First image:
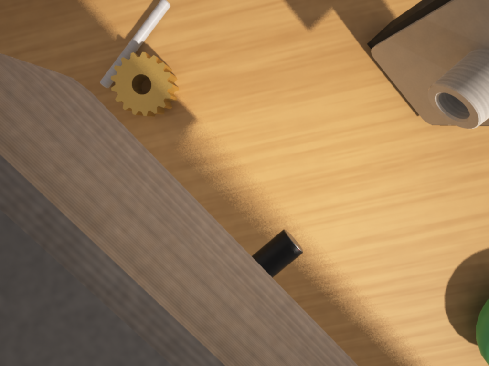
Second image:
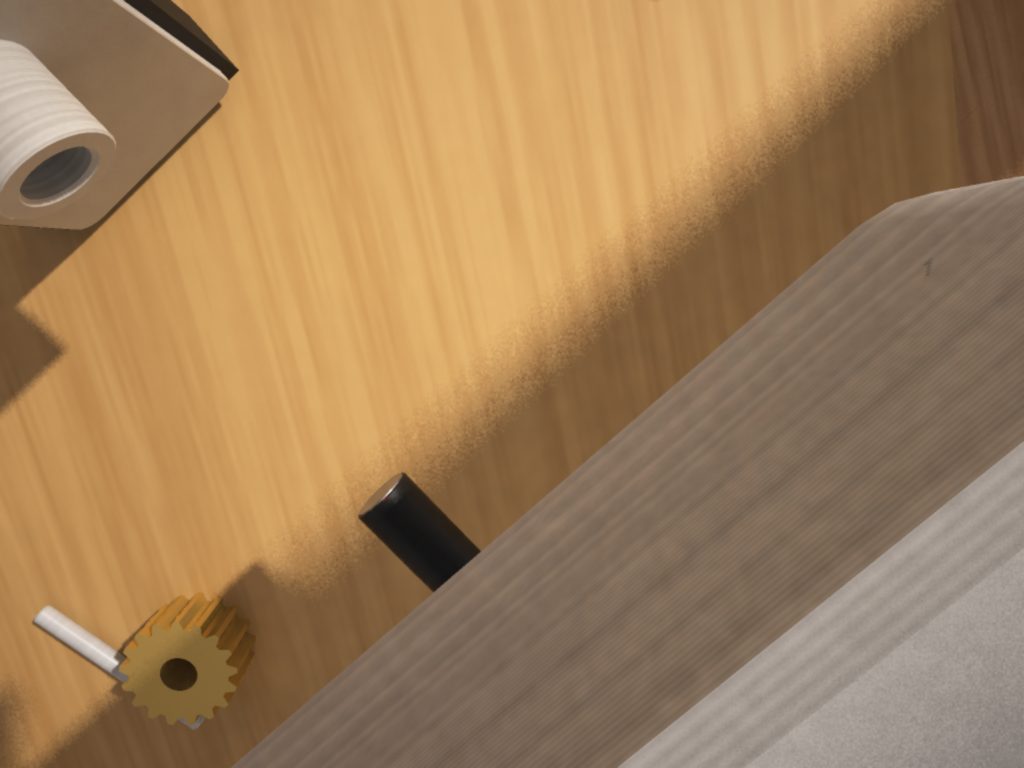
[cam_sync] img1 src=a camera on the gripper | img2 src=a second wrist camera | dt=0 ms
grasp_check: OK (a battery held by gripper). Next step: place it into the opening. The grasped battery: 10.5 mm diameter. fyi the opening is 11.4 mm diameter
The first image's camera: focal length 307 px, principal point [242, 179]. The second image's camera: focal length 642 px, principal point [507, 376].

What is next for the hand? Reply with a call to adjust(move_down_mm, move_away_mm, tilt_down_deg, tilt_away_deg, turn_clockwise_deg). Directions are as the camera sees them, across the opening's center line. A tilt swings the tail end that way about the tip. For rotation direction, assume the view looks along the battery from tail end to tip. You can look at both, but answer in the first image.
adjust(0.2, -0.3, 0, 0, 0)

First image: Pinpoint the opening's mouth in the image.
[451, 107]

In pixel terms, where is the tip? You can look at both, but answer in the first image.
[293, 240]

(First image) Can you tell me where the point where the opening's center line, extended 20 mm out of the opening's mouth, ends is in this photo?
[402, 149]

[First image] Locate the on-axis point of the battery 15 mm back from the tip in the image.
[262, 266]

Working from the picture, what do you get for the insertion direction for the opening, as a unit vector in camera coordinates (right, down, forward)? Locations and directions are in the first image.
[0.74, -0.67, -0.12]

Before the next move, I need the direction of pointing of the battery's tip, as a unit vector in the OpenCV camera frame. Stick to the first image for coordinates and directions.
[0.74, -0.66, -0.12]

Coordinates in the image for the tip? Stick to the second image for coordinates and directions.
[380, 493]

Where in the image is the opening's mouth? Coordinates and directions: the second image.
[60, 177]

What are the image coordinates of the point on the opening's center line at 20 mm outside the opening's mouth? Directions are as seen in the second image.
[162, 278]

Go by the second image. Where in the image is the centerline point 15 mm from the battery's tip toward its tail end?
[441, 555]

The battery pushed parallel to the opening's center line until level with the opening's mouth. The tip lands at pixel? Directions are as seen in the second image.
[62, 177]

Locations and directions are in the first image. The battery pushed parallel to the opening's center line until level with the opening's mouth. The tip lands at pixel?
[450, 107]
